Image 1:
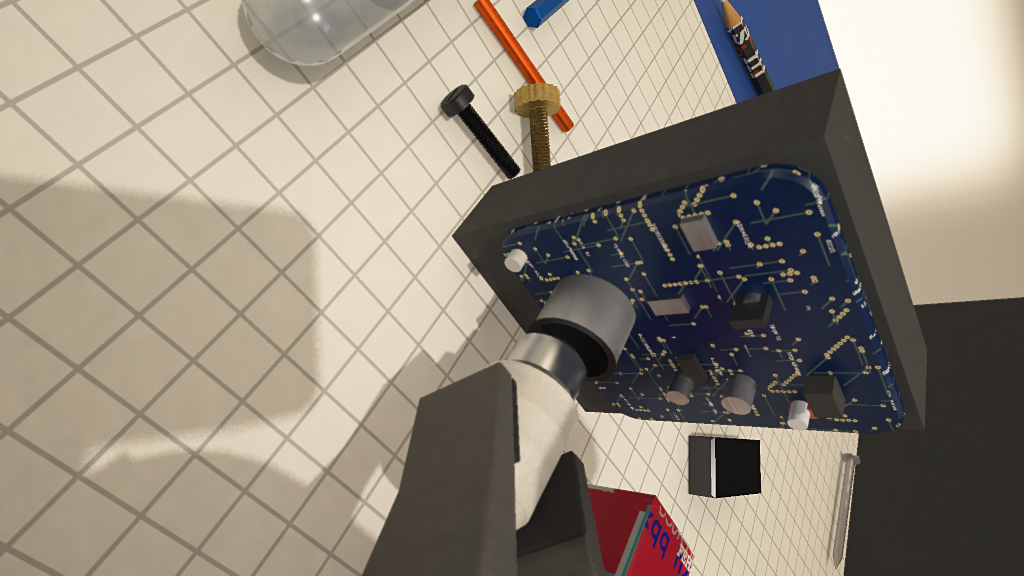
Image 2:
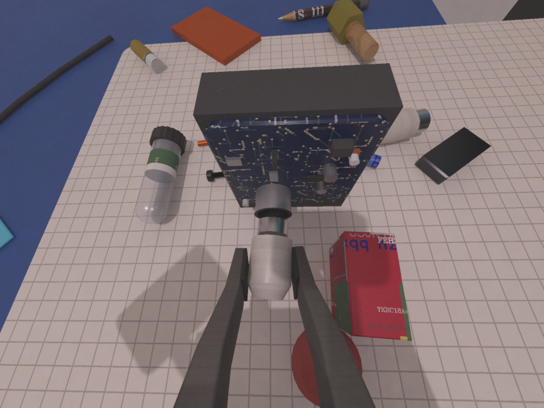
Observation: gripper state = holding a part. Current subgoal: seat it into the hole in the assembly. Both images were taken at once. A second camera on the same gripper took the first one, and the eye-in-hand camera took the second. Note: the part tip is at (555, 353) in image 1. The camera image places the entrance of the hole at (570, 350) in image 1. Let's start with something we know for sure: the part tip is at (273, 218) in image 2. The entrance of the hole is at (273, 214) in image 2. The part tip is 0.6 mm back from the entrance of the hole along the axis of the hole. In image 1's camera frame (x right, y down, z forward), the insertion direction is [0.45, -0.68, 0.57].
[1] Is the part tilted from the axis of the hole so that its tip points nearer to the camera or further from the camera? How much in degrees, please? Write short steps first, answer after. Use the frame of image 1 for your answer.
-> If it were straight, the part would be seen about 58° from end-on
It's seen about 55° from end-on
Its rear end leans 58 - 55 = 3° nearer to the camera, so its tip points further from the camera
=> further, 3°

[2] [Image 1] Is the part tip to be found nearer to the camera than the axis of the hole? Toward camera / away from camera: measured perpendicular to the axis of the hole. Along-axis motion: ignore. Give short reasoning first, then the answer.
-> Image 1: tip at (555, 353), hole at (570, 350)
Image 2: tip at (273, 218), hole at (273, 214)
Let g be the gap along the axis, d the offset away from image 1's camera, and s the offset to the right in image 1
s ≈ -3.0 mm
In image 1 it looks 2.3 mm out along the axis: 0.84 g + 0.54 d + 0.01 s = 2.3
In image 2 it looks 0.3 mm across the axis (right is positive): 0.71 d + 0.7 s = 0.3
Solving: g = 0.6 mm, d = 3.4 mm
=> no

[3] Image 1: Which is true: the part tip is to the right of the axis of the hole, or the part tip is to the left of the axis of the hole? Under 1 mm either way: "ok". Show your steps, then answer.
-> Tip at (555, 353), hole at (570, 350)
Gap along the axis ≈ 0.6 mm
Pushed straight in, it lands at (556, 351)
Its miss has a component of 12.5 px to the left
Scale that way ≈ 4.24 px/mm
Offset = 12.5 / 4.24 = 2.9 mm
=> left
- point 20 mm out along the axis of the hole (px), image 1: (534, 420)
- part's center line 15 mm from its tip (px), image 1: (527, 400)
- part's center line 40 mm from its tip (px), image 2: (268, 288)
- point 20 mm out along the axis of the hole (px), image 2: (272, 248)
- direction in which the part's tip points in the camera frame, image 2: [0.07, -0.91, 0.41]
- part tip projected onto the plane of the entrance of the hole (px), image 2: (273, 217)
